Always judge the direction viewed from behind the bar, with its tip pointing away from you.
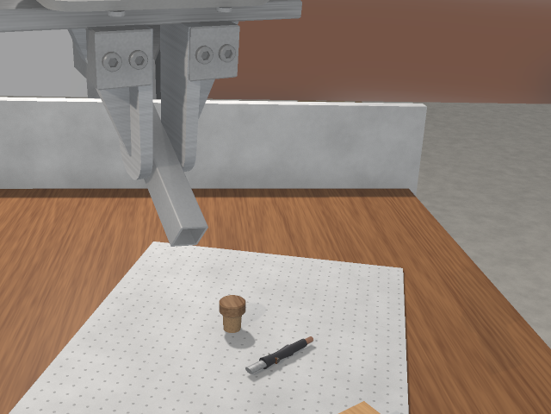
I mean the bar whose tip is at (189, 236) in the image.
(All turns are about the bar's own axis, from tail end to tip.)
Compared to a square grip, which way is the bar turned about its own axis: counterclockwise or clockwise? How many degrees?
12° counterclockwise
